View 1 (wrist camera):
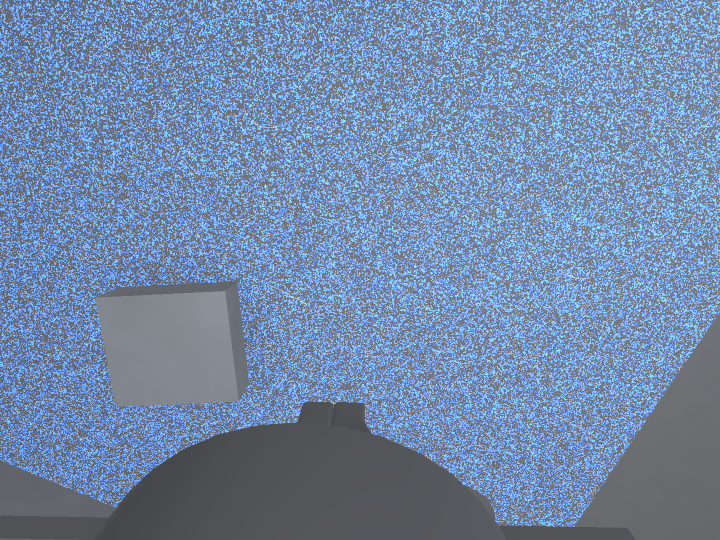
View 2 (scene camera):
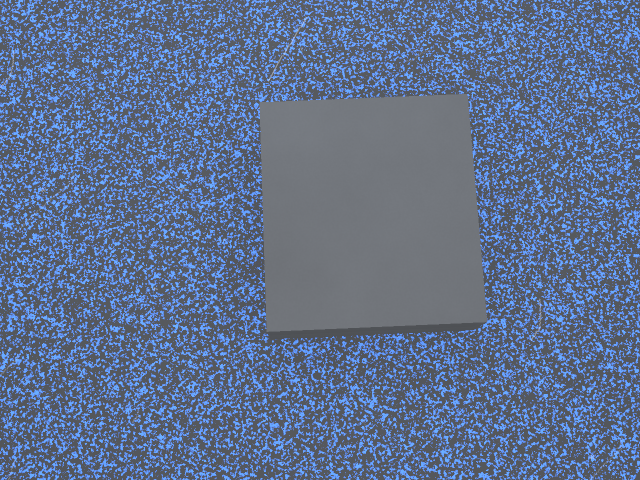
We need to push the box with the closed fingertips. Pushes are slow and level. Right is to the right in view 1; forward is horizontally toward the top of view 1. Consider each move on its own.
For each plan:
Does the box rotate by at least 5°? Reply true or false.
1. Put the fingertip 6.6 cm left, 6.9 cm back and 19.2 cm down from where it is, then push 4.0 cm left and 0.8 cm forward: false
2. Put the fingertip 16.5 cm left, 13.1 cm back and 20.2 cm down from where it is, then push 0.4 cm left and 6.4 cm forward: true
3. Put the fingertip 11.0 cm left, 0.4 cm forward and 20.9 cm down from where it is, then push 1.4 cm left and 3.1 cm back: false
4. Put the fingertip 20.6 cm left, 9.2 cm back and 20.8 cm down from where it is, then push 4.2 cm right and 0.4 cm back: true
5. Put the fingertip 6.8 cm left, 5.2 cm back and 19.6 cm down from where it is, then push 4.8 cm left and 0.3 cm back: false
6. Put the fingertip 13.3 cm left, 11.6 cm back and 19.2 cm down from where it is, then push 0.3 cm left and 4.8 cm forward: false
